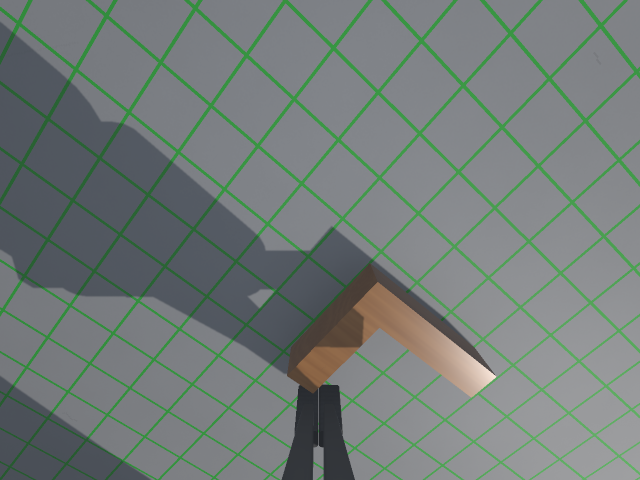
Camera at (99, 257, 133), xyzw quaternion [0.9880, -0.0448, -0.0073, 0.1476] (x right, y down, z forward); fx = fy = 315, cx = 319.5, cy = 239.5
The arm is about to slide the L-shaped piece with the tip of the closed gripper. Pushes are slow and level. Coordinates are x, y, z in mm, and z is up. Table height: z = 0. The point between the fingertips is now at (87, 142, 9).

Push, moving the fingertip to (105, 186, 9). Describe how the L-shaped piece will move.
It slides, and turns clockwise by about 35° (seen from above).

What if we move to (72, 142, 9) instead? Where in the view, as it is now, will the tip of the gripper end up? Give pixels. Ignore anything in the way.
(286, 393)
